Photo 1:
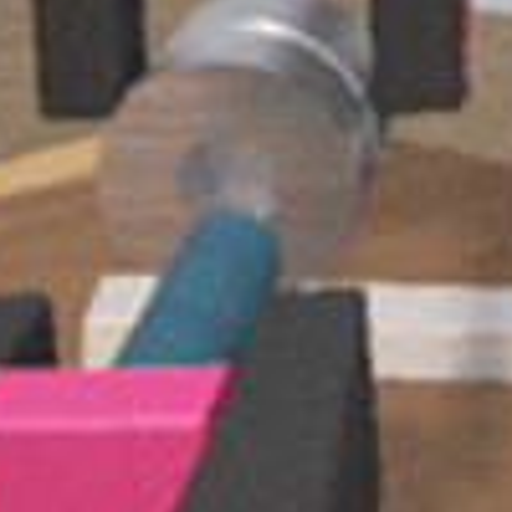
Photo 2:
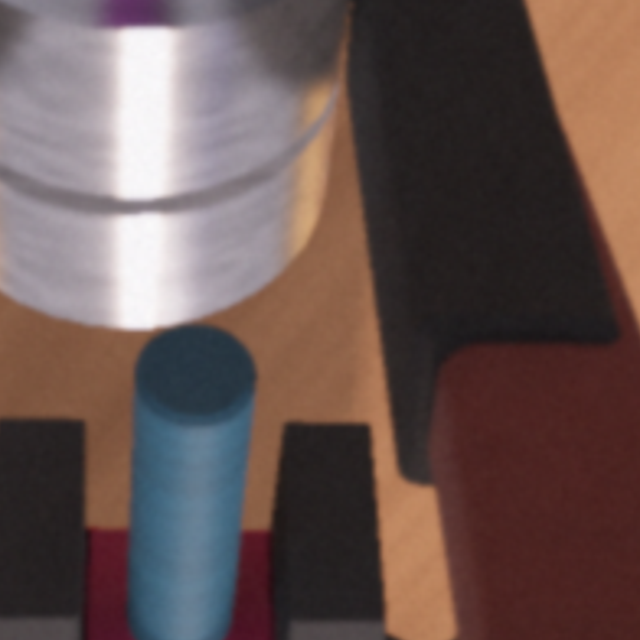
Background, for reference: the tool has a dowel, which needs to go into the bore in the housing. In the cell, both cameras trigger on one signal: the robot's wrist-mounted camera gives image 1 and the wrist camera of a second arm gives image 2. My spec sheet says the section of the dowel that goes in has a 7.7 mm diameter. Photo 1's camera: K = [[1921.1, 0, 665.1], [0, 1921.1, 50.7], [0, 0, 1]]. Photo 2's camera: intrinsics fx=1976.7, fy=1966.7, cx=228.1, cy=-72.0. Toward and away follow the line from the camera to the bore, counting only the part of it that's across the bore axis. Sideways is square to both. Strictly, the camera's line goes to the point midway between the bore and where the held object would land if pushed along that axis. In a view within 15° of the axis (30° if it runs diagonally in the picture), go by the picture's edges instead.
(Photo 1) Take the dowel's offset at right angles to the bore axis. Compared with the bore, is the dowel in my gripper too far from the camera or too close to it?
It's too close to the camera.
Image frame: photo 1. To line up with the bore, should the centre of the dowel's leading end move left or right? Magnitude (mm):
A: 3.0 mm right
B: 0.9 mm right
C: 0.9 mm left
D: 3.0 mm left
D
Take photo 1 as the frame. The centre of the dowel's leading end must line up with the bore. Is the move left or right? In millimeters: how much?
3.0 mm left
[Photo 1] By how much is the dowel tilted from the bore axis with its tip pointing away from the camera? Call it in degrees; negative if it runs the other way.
0
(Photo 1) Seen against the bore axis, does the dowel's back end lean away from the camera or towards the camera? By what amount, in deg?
0°
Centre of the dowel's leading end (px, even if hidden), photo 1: (232, 255)
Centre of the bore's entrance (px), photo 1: (226, 185)
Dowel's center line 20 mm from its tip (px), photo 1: (167, 382)
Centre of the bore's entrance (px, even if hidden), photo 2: (129, 163)
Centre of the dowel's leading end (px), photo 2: (196, 369)
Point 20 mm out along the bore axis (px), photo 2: (123, 366)
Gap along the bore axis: 17.9 mm
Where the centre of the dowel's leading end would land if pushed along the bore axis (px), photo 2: (208, 186)
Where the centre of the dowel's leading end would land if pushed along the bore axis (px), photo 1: (277, 166)
